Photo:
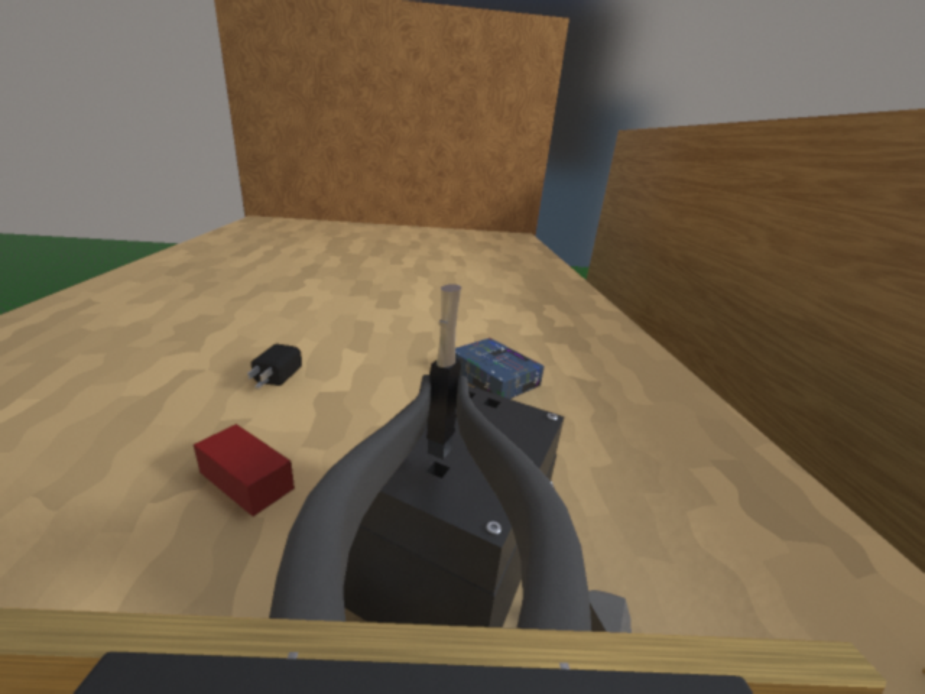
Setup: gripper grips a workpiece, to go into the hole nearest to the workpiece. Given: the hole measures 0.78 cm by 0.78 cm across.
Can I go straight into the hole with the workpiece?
Yes. It's lined up and straight, so push it straight in.
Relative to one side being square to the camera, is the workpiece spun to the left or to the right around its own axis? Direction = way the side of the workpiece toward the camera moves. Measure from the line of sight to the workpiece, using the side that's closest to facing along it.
left
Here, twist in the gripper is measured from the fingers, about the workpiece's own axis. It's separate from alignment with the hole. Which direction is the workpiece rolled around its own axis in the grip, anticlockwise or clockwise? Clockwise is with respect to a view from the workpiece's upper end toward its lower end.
clockwise
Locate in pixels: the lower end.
(439, 451)
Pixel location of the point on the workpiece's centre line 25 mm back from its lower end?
(443, 401)
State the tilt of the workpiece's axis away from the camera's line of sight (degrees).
50
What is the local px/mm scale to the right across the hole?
2.3
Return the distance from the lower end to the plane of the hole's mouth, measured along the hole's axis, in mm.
10
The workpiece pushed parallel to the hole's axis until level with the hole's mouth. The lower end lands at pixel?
(438, 469)
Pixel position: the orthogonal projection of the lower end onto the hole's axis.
(439, 451)
